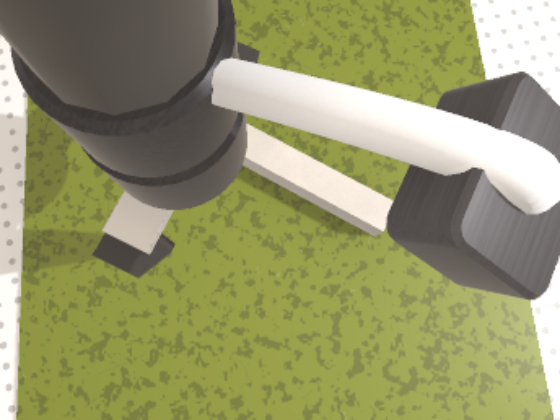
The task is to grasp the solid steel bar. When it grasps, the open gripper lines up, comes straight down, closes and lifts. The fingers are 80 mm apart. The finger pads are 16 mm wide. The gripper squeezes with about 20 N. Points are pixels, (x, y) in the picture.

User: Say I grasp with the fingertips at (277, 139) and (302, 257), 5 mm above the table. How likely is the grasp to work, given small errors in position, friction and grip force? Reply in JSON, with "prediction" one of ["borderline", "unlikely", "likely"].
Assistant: {"prediction": "borderline"}
